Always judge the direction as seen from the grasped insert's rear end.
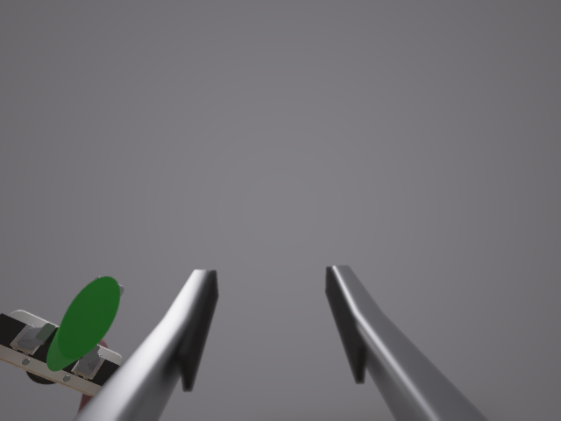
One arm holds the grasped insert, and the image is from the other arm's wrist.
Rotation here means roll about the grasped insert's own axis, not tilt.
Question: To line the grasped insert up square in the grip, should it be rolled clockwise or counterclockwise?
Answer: counterclockwise

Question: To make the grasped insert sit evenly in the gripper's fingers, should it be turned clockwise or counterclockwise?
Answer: counterclockwise
